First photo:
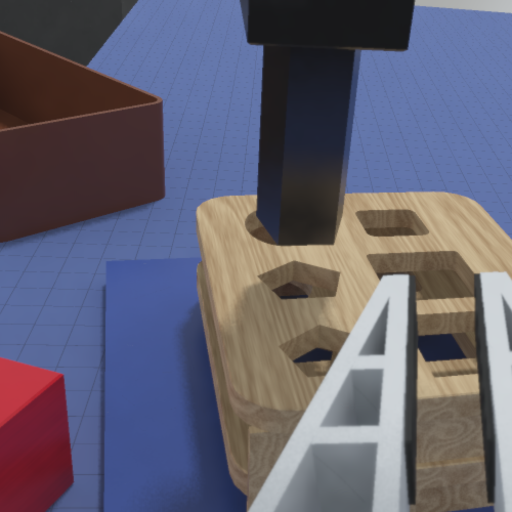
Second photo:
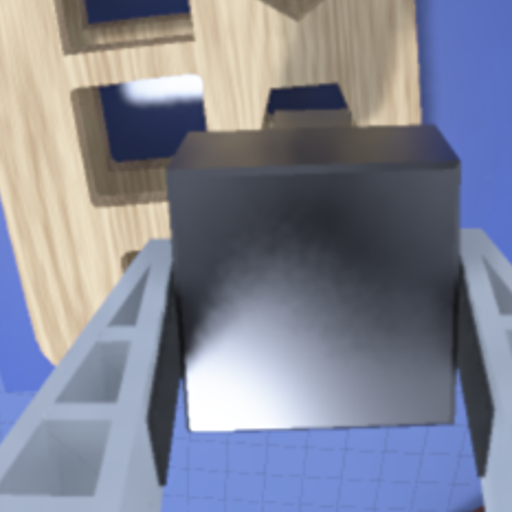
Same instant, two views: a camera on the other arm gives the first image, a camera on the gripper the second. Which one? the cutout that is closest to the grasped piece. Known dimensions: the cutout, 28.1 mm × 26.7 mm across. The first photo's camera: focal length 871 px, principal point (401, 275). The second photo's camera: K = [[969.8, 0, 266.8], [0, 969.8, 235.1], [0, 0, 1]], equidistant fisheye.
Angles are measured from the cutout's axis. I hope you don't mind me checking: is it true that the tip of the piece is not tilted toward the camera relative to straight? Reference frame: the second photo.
Yes

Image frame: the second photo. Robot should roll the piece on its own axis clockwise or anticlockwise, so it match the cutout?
anticlockwise

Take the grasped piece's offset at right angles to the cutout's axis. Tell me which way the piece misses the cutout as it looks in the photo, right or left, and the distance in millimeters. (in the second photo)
Right, 1.0 millimeters
